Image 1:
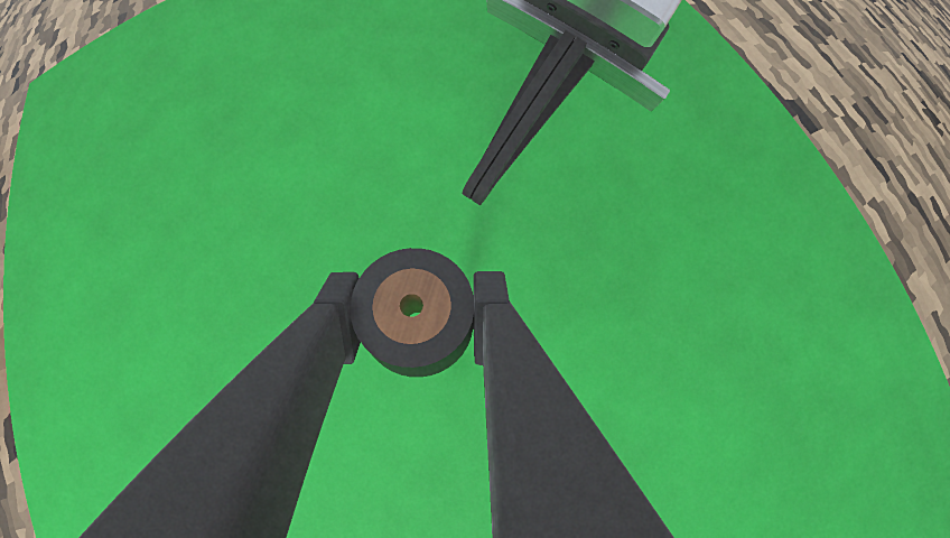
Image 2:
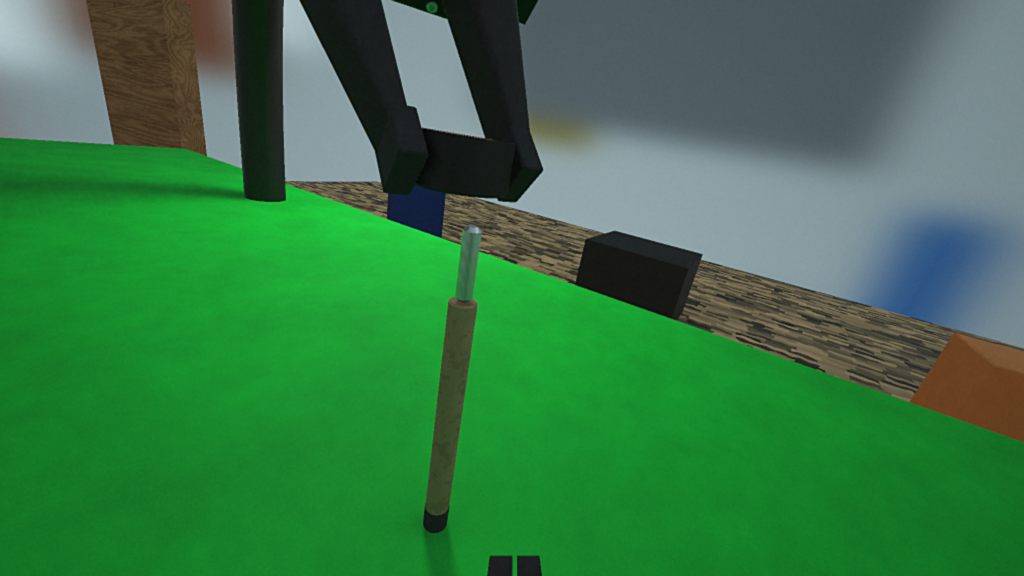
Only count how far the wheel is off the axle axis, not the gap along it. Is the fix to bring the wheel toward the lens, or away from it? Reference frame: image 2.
Toward the lens, 16.4 mm.
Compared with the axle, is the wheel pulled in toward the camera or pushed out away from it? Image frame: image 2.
Pushed out
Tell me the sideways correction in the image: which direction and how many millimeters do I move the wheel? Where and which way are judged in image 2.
Right, 5.2 mm
